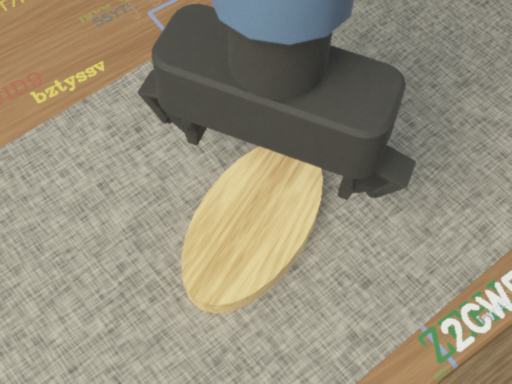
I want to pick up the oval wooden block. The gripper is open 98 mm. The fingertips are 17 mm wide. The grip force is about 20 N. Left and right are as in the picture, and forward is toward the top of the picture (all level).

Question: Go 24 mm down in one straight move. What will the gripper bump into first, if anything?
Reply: Nothing
